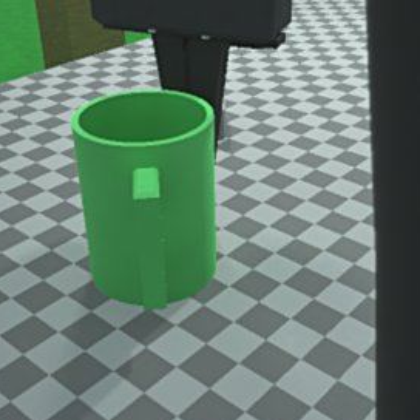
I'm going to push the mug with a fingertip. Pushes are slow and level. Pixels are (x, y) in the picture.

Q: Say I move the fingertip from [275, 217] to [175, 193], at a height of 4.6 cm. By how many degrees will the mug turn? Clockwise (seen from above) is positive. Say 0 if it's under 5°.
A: -31
